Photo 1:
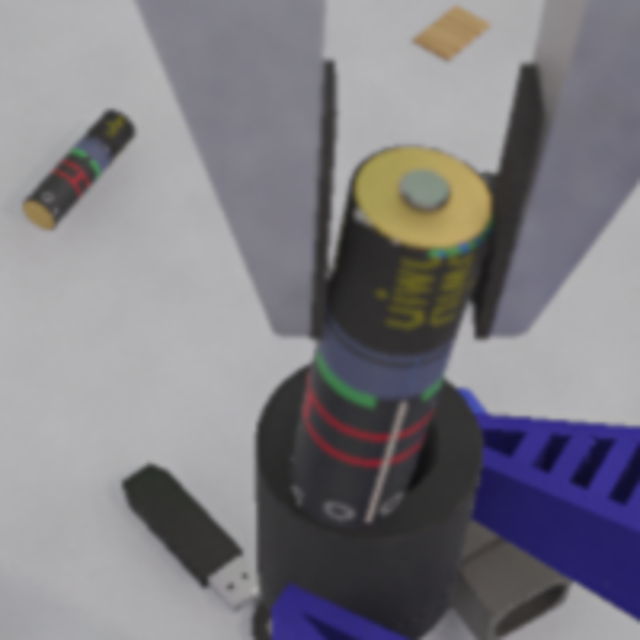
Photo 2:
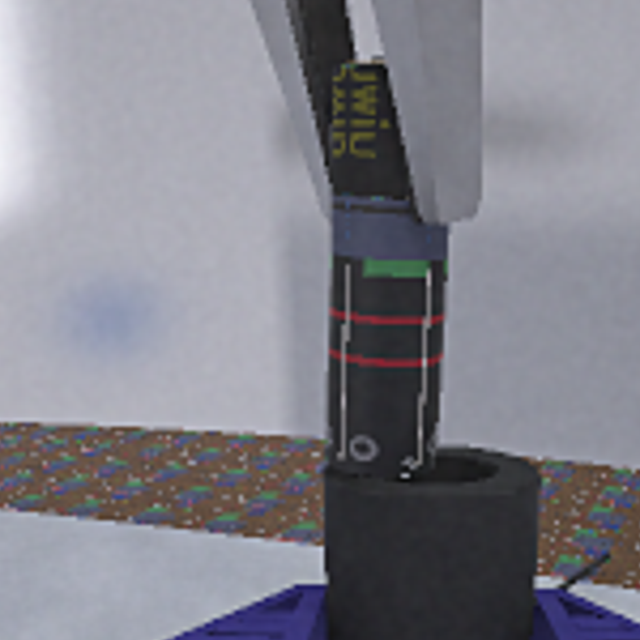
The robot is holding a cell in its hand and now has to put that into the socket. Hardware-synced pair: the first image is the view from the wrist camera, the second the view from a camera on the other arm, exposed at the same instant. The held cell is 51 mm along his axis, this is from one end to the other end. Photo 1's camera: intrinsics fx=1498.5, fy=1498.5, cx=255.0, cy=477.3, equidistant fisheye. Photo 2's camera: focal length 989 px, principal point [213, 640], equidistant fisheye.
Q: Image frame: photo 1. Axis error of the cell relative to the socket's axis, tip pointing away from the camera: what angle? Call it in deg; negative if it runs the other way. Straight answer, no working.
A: -1
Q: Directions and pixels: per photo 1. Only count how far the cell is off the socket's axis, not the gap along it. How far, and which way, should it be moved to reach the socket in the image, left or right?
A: 2 mm right
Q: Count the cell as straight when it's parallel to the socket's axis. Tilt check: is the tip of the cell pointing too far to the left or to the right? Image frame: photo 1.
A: left
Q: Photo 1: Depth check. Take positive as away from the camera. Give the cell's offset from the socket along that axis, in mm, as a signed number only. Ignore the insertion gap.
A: -6
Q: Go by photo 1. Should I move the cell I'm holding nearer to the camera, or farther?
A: I should move it farther.
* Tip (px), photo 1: [347, 479]
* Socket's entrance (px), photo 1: [369, 441]
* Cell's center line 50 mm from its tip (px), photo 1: [423, 195]
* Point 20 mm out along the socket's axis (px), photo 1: [378, 343]
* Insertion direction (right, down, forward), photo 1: [0.01, 0.53, 0.85]
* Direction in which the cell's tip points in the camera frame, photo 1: [-0.09, 0.54, 0.84]
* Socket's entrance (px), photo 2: [431, 467]
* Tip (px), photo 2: [380, 462]
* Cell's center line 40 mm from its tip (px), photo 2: [391, 148]
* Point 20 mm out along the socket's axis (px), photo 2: [430, 313]
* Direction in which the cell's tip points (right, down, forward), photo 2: [0.01, 0.88, 0.48]
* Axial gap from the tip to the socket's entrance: 1 mm
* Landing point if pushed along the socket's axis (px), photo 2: [380, 468]
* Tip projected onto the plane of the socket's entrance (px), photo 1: [347, 483]
